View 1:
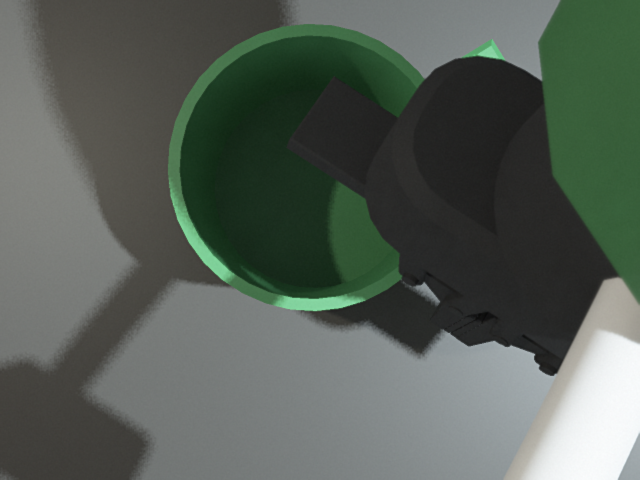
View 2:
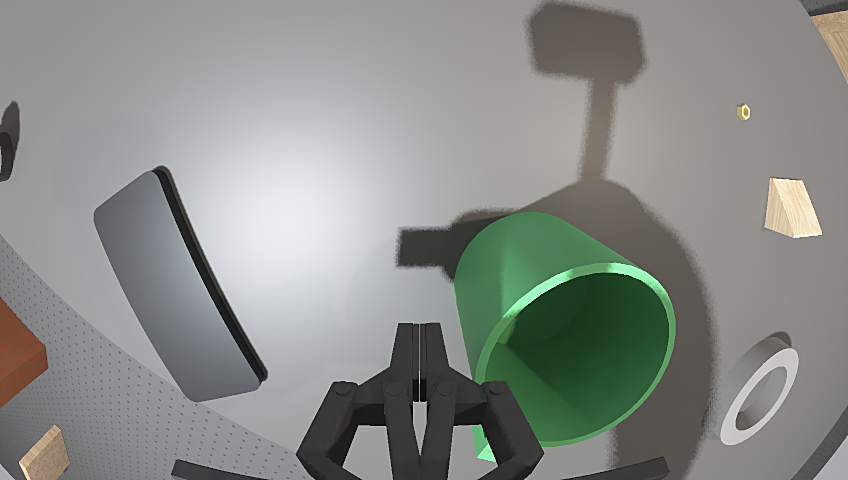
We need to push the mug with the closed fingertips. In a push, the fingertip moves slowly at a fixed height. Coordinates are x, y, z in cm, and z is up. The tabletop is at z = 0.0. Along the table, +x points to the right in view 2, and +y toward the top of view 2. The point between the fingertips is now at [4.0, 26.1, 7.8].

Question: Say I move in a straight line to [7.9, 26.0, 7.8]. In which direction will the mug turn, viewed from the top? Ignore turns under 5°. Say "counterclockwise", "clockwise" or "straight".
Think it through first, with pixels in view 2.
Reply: The push goes from [419, 336] to [524, 334].
In view 2, it goes mostly right.
The center of mass is at [539, 321]. Projected to the push's height, it's at [568, 368].
The push's line passes above the center of mass.
Pushing right, above the center of mass, turns it clockwise.
Answer: clockwise
